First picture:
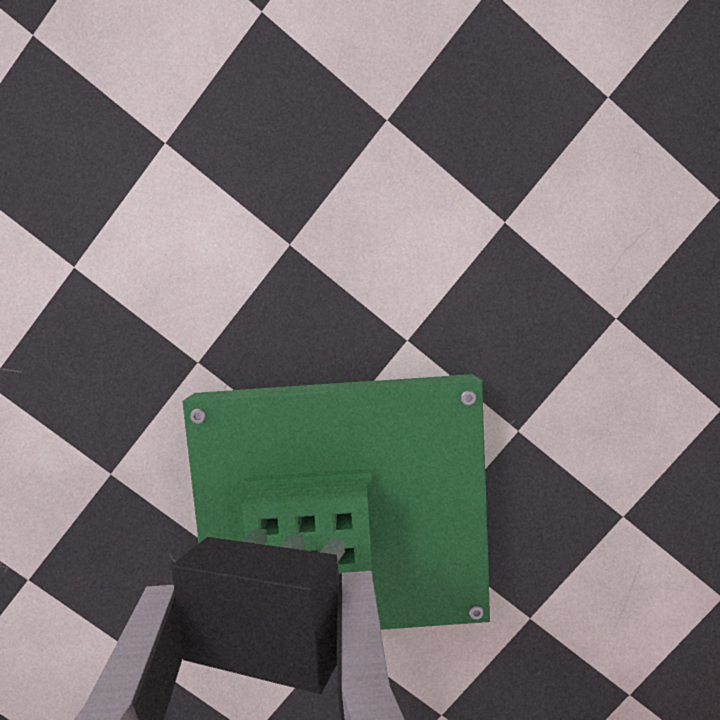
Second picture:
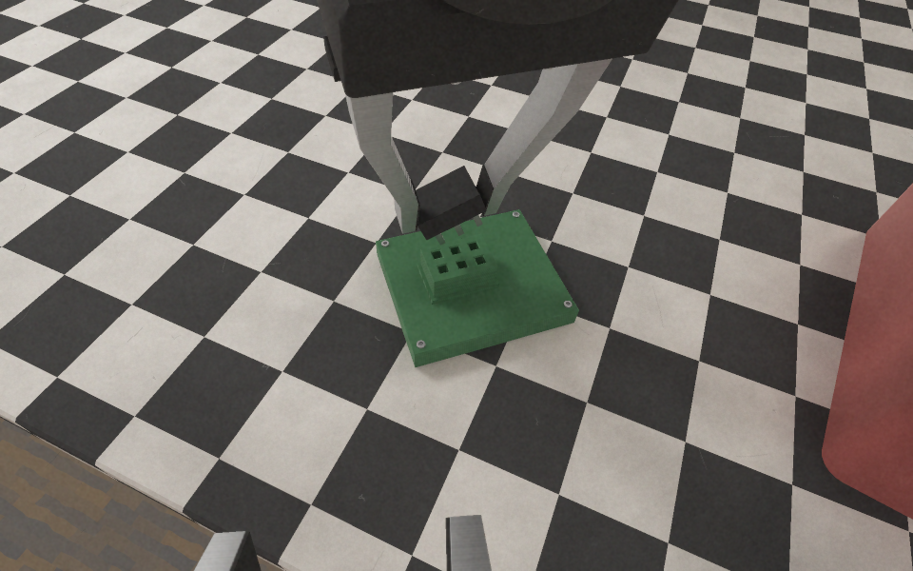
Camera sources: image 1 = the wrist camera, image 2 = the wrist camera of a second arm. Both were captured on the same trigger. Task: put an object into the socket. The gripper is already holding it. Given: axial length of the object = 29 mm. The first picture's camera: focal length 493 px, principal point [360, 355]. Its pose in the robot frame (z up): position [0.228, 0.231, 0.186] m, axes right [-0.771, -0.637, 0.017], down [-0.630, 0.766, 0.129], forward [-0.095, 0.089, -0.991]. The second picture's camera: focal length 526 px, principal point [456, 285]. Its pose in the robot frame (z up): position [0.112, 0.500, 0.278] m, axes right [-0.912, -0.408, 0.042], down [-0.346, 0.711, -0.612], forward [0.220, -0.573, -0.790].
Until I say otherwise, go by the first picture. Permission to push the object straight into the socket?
No. Tilt the object's tail end 20.3 degrees to the right and 5.8 degrees toward the viewer, pivoting on its leading end. Move the object 1 mm to the right and 6 mm away from the viewer. Then push it straight in.
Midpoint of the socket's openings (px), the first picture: [308, 542]
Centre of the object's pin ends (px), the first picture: [300, 559]
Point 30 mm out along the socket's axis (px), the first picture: [297, 600]
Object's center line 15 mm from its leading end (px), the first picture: [273, 591]
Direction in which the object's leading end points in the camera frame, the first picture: [0.34, -0.15, 0.93]
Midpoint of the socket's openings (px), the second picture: [458, 256]
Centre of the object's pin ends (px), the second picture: [457, 225]
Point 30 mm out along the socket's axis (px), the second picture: [461, 222]
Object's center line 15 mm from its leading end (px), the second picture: [449, 210]
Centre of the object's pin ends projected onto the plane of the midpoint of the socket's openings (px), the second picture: [455, 249]
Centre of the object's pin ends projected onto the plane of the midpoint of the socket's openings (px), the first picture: [307, 524]
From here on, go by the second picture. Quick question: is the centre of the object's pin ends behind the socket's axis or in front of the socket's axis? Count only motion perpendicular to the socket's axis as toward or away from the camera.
Behind
